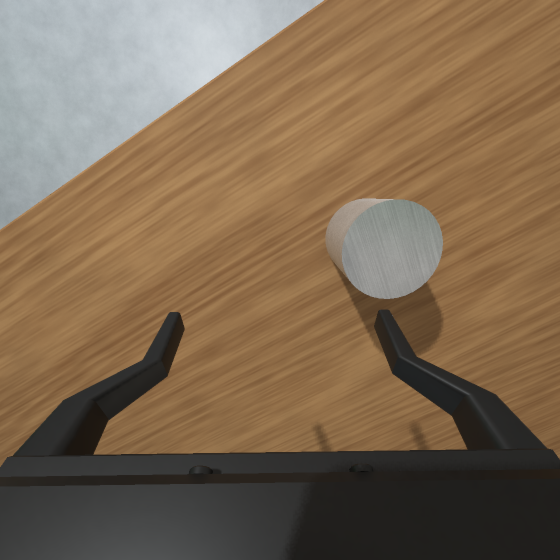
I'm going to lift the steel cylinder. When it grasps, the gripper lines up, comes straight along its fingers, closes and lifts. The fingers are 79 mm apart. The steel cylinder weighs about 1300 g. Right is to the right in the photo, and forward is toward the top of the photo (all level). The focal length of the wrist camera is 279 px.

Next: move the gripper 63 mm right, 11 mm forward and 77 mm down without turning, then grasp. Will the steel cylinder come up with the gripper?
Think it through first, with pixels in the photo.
Open fingertips: [314, 256] and [433, 254]
Their height above the table: 41 mm
Way in: clear.
The fingers overlap it by 22 mm from their tips.
Width at the pads: 58 mm
Once gripped, the pads press on it about 5° from head-on.
Weight: about 1300 g
Center of mass: [375, 243]
The pads can hold that.
Answer: Yes

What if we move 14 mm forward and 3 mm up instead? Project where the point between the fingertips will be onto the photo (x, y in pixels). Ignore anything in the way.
[279, 290]

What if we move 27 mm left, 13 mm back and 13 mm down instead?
[222, 333]
